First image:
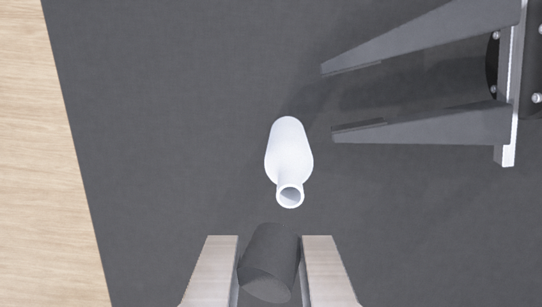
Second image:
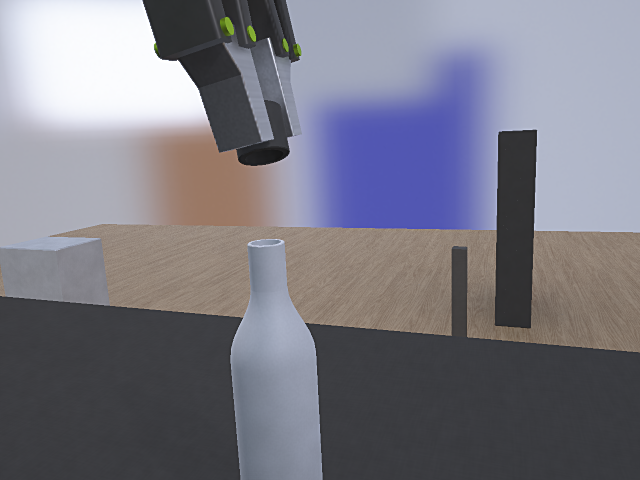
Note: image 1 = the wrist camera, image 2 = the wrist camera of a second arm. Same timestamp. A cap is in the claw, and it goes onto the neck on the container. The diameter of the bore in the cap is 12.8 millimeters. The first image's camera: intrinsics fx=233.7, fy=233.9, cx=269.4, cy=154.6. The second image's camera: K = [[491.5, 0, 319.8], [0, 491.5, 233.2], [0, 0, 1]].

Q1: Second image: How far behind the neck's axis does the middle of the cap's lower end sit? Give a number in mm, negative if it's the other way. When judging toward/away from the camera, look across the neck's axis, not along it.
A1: +4

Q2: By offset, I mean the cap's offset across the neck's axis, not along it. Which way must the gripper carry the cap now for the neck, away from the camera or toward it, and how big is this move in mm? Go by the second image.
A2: Toward the camera, 4 mm.

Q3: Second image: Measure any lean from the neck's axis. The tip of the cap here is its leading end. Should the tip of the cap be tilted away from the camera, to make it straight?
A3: Yes

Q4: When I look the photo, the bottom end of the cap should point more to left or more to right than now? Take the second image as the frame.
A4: left
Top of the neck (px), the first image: (290,196)
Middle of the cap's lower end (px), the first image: (278,239)
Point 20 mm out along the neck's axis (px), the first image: (291,224)
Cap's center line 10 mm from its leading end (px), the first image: (268,266)
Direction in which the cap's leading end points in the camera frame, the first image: [0.33, -0.54, 0.77]
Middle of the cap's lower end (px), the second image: (264,157)
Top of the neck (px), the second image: (265,242)
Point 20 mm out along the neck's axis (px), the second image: (261,182)
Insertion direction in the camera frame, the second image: [0.05, 0.98, 0.18]
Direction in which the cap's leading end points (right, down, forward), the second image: [0.20, 0.97, -0.16]
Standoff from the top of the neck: 28 mm
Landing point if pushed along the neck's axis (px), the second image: (269,239)
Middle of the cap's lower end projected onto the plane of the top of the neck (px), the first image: (279,196)

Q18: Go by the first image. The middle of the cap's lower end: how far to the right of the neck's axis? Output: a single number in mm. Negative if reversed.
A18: -5

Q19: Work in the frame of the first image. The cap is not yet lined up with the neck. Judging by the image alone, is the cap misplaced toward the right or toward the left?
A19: Toward the left

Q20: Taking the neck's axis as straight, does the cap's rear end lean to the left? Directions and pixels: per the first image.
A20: Yes
